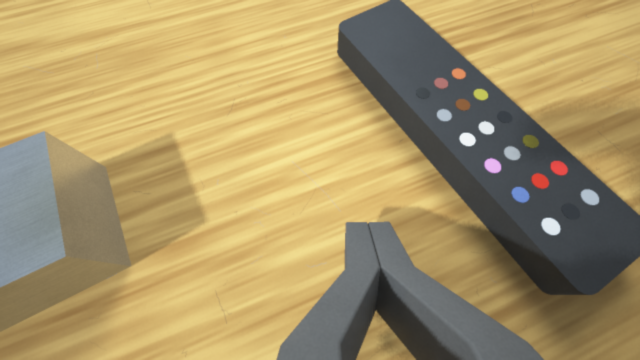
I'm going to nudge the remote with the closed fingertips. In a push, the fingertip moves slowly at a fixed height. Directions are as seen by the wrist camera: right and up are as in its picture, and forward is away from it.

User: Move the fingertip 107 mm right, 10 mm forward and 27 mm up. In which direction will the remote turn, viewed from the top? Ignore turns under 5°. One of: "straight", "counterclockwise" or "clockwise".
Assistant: counterclockwise
